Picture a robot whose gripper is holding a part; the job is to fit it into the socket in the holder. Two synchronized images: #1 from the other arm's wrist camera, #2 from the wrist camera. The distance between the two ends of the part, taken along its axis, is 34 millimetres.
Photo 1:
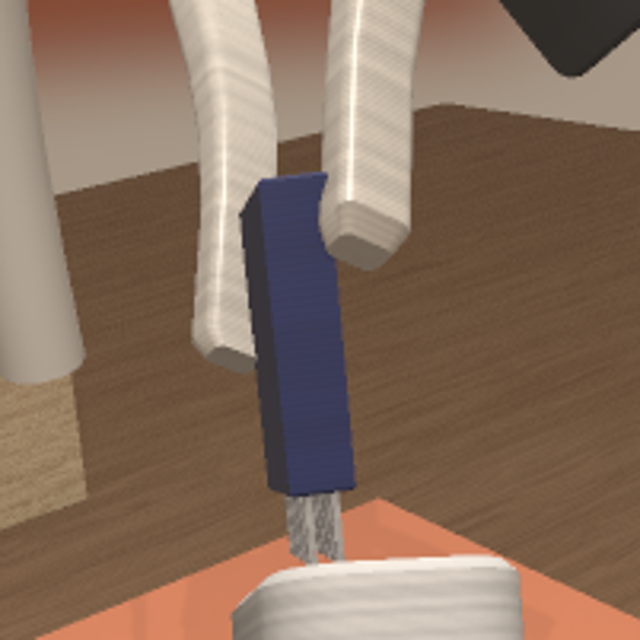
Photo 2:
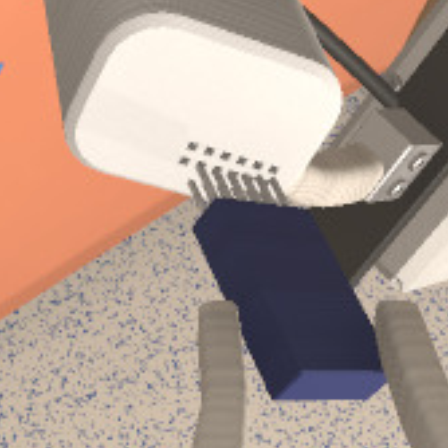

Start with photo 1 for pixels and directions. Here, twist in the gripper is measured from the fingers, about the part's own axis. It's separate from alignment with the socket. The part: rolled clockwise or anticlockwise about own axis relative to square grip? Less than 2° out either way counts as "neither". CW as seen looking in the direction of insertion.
Clockwise
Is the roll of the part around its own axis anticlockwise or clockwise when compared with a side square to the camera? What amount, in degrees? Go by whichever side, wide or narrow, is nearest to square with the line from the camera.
9° anticlockwise
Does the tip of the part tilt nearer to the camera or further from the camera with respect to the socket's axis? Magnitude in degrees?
15° further
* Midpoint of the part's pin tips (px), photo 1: (316, 558)
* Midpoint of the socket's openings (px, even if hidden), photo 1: (325, 577)
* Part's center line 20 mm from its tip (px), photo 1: (295, 347)
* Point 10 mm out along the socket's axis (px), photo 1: (318, 477)
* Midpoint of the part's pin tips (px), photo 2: (231, 179)
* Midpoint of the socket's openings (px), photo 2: (229, 165)
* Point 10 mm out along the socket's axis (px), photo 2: (244, 213)
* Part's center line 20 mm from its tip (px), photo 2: (291, 296)
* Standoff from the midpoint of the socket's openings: 1.9 mm
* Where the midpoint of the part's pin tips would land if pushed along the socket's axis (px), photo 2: (229, 171)
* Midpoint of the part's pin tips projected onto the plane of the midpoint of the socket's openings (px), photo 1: (317, 577)
